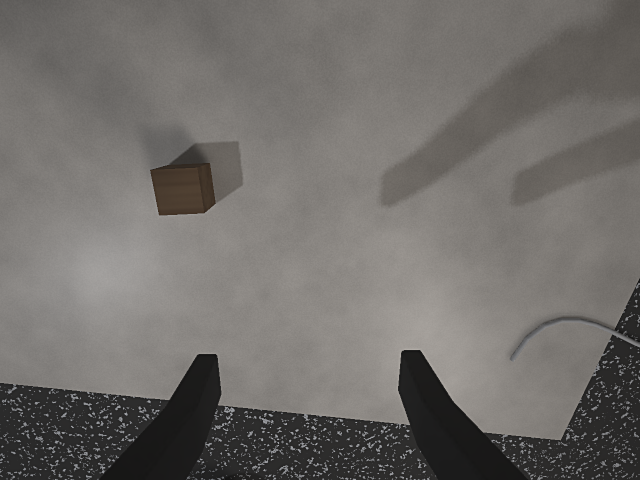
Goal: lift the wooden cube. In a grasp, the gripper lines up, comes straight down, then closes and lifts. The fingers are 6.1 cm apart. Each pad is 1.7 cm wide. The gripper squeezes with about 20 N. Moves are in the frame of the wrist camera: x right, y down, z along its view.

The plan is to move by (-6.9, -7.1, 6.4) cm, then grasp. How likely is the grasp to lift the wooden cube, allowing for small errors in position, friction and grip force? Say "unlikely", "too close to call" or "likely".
likely

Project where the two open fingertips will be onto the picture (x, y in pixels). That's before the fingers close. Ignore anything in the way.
(122, 190) and (240, 190)

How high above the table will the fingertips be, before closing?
1.1 cm

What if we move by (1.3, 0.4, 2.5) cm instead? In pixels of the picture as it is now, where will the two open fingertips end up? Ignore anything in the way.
(268, 361) and (416, 358)
